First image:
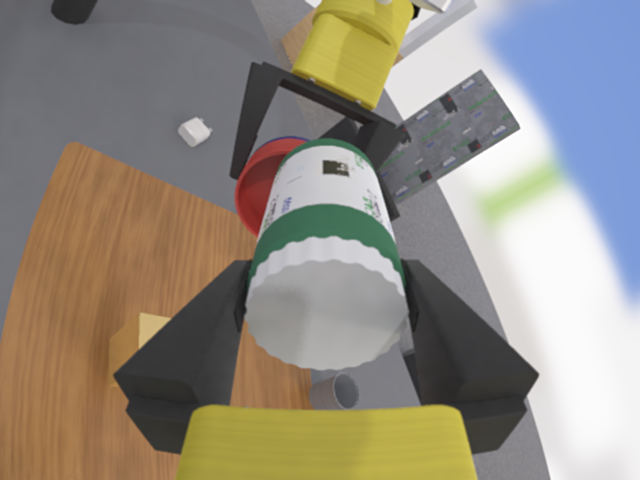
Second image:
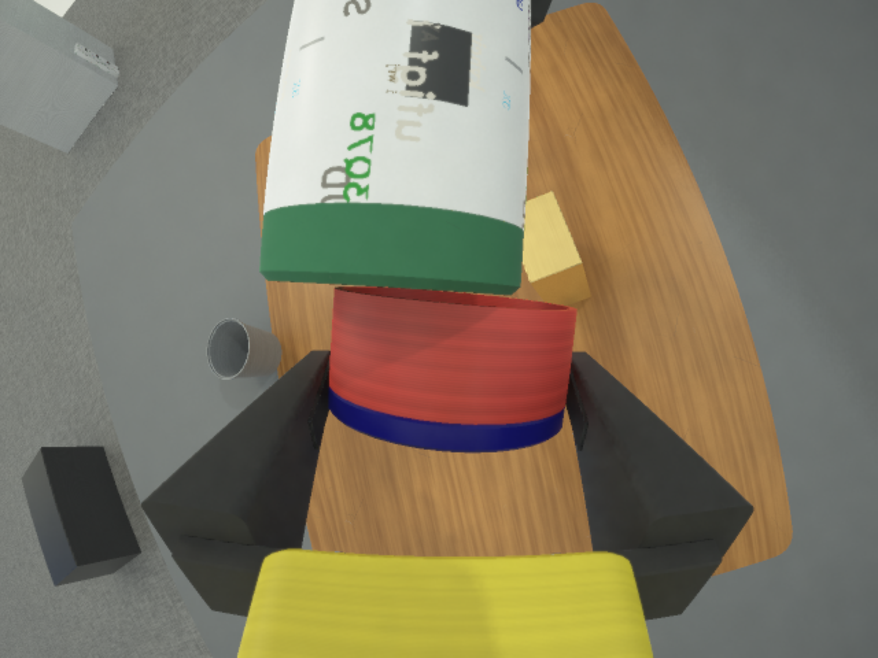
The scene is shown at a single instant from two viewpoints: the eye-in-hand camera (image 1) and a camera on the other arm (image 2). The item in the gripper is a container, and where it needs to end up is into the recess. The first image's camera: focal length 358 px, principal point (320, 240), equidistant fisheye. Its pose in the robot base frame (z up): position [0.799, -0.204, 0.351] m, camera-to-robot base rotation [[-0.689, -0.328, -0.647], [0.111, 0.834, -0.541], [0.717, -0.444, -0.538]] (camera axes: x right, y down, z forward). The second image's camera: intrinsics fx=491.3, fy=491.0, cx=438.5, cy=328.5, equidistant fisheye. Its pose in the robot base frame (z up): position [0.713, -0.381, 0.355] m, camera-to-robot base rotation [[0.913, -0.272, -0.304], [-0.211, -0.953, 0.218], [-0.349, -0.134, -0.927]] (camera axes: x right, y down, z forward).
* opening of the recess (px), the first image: (287, 202)
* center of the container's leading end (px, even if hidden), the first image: (325, 185)
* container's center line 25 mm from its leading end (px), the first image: (326, 205)
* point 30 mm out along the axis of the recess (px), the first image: (281, 226)
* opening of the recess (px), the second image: (456, 296)
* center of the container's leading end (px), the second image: (389, 287)
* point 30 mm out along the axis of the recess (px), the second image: (465, 189)
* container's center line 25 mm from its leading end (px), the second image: (396, 182)
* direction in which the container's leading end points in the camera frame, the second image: [-0.07, 0.99, 0.08]
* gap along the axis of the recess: 2 mm
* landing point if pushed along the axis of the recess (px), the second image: (388, 295)
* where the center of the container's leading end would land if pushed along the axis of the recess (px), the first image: (325, 184)

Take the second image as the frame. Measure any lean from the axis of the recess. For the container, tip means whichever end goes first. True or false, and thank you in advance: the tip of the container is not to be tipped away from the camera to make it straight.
False

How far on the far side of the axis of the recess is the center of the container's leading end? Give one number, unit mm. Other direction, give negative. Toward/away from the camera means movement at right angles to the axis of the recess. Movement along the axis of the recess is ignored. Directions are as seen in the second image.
-21

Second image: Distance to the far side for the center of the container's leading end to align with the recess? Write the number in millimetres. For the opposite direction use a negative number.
+21

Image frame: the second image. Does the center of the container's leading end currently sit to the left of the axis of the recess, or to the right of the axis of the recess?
left

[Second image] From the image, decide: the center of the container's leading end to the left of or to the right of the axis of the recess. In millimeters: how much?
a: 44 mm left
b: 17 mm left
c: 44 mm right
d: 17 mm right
b

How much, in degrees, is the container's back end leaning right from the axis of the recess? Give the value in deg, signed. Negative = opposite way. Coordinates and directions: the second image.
-1.1

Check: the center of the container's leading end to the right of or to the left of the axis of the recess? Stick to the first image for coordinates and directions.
right

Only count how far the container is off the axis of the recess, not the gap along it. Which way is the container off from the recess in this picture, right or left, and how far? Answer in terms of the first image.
Right, 22 mm
